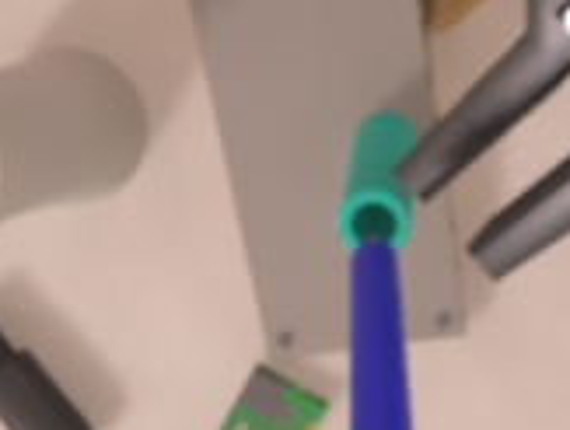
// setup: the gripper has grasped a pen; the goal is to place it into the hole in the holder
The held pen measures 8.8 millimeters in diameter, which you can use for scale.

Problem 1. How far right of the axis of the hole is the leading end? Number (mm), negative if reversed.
0
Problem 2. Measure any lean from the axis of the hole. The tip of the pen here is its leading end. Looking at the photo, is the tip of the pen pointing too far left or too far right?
It's pointing too far left.
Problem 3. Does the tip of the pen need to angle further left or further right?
Further right
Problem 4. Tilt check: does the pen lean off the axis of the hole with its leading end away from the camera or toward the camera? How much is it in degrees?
away, 1°
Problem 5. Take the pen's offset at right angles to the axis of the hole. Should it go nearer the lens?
No
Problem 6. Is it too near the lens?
Yes
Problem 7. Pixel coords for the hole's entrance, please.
(373, 225)
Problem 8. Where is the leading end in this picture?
(373, 235)
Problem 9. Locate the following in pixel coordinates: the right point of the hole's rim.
(397, 228)
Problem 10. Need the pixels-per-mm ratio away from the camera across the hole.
4.6
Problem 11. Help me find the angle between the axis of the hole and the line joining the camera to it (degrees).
22°
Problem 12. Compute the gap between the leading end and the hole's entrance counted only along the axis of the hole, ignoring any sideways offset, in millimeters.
15 mm
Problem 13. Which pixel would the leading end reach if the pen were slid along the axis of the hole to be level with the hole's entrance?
(377, 207)
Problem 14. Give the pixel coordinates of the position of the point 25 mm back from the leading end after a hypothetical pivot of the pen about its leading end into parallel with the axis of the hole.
(366, 290)
